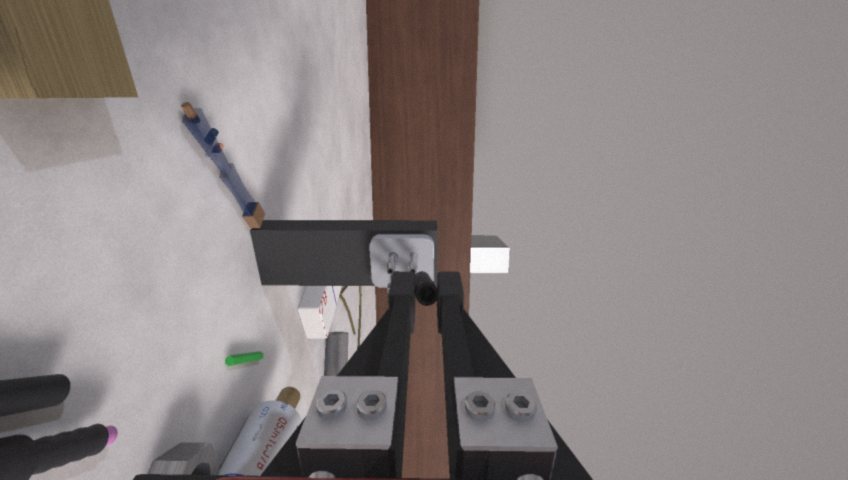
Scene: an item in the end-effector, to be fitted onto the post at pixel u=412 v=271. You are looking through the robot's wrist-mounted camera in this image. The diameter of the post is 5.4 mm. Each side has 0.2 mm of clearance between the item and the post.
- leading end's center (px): [421, 279]
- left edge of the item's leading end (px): [413, 278]
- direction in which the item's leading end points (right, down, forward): [-0.03, 0.01, 1.00]
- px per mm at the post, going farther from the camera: 1.6
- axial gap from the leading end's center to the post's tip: 8.8 mm
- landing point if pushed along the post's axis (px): [422, 271]
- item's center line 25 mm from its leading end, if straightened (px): [421, 307]
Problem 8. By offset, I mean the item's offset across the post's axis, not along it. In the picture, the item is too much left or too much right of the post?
Too much right
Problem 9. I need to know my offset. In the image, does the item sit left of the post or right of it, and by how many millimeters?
Right of it, 5.0 mm
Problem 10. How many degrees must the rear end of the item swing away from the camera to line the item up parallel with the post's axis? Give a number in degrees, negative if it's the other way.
24
